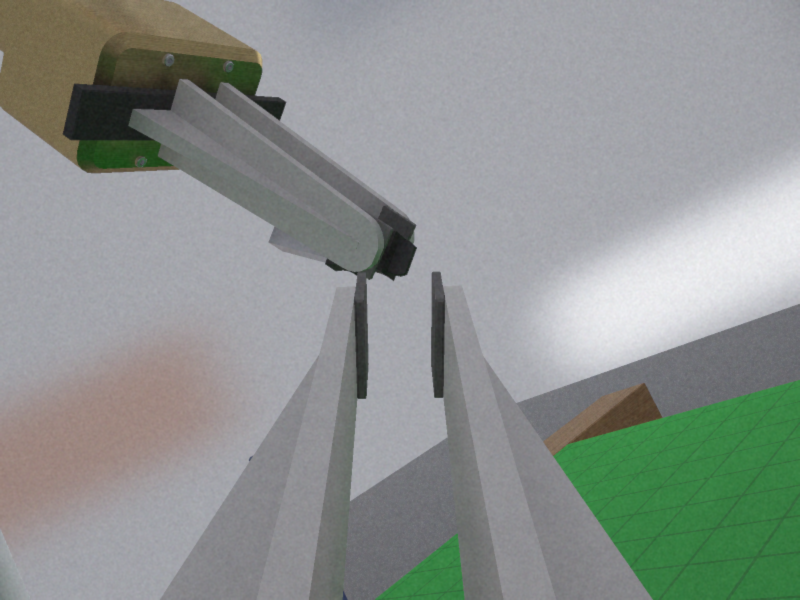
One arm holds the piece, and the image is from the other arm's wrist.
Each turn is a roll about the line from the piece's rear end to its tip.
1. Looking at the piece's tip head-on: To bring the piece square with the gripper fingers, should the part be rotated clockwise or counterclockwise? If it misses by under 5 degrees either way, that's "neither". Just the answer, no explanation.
counterclockwise
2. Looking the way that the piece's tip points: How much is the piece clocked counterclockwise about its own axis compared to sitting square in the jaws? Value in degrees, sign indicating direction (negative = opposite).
27
